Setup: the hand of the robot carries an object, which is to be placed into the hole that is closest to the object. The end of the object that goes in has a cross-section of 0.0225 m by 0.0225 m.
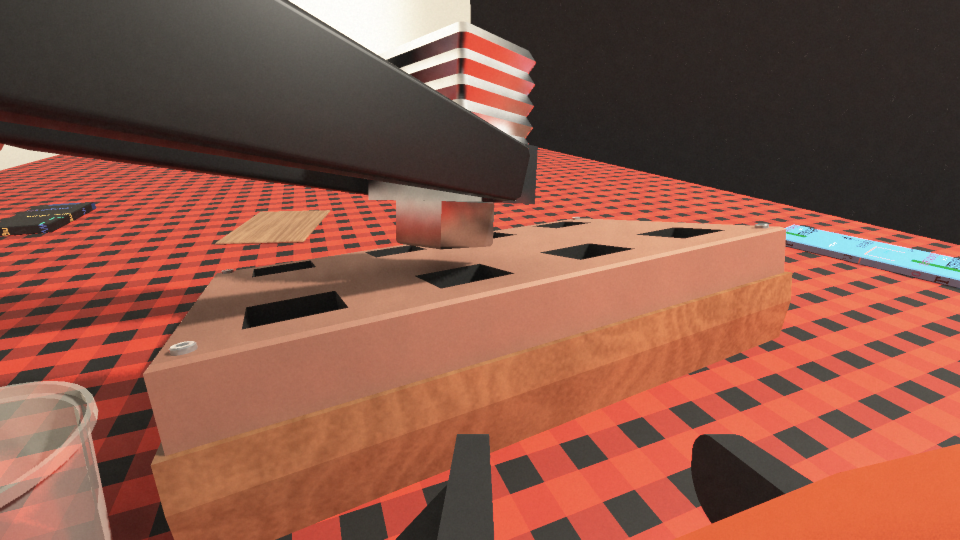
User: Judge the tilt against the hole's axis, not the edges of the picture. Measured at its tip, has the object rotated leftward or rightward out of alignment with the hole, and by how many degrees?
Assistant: Leftward, 8°
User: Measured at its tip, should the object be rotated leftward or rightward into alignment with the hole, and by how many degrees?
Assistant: Rightward, 8°
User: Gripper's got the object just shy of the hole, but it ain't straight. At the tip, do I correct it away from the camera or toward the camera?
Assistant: Away
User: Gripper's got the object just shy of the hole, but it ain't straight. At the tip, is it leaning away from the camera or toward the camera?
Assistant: Toward
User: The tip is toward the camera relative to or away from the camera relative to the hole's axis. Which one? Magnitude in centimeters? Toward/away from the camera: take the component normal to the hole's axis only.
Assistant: Away, 1.51 cm
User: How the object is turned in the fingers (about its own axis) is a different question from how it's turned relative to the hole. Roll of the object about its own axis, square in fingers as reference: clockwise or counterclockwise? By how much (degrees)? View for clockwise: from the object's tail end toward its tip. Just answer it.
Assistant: Counterclockwise, 19°
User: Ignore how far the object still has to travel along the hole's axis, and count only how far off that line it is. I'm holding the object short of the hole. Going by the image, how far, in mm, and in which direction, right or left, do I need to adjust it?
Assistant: 4.6 mm, right
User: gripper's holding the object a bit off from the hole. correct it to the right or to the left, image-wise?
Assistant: to the right
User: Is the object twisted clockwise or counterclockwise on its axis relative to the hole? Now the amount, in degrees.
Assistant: Counterclockwise, 19°
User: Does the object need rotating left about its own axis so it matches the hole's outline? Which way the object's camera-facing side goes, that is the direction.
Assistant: Yes
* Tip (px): (444, 245)
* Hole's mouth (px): (462, 274)
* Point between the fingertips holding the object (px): (470, 182)
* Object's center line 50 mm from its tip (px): (447, 85)
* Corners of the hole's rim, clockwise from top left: (414, 275), (479, 263), (515, 273), (440, 288)
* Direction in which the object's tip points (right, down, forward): [-0.03, 0.99, 0.14]
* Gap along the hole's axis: 0.74 cm
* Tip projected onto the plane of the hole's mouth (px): (446, 267)
